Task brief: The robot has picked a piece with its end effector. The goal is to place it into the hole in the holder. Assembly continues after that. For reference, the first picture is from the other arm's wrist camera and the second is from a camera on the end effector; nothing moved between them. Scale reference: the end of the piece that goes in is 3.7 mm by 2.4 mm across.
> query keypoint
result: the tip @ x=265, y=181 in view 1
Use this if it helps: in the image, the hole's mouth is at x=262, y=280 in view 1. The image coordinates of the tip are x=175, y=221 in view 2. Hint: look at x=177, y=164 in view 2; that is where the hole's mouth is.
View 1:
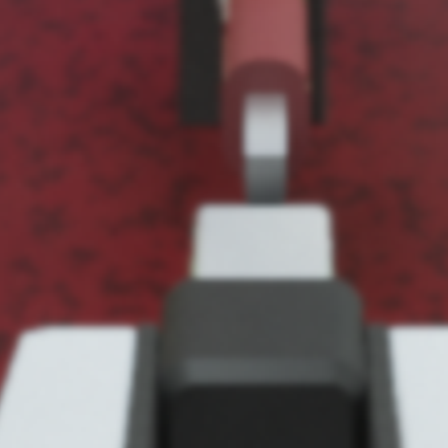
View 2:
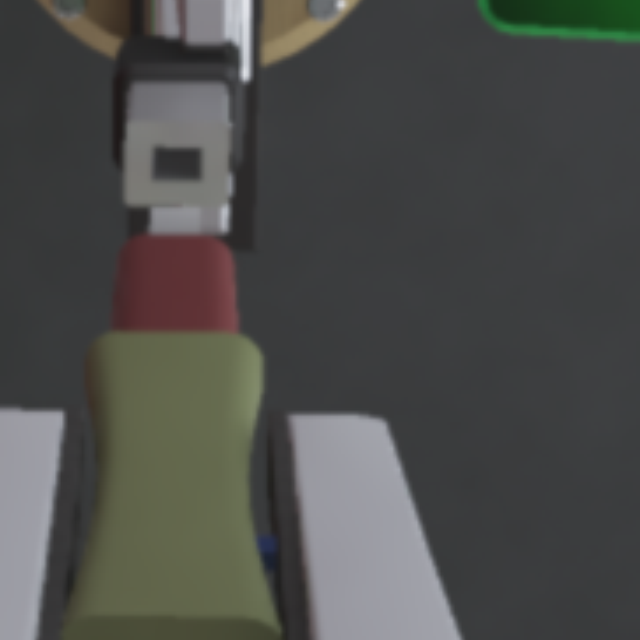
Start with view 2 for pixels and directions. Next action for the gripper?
It's lined up and straight, so push it straight in.
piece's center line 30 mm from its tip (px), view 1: x=265, y=33
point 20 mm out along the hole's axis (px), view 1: x=262, y=155
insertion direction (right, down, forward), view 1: [0.00, 0.21, -0.98]
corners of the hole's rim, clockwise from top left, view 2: x=152, y=146, x=202, y=147, x=202, y=181, x=151, y=180
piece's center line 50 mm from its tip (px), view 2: x=171, y=511
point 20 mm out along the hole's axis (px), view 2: x=176, y=243
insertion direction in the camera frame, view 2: [0.02, -0.20, 0.98]
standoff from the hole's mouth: 16 mm
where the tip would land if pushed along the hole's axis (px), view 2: x=176, y=161
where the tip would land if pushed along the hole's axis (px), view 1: x=266, y=281

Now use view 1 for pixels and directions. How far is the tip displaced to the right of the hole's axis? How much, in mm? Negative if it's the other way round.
0
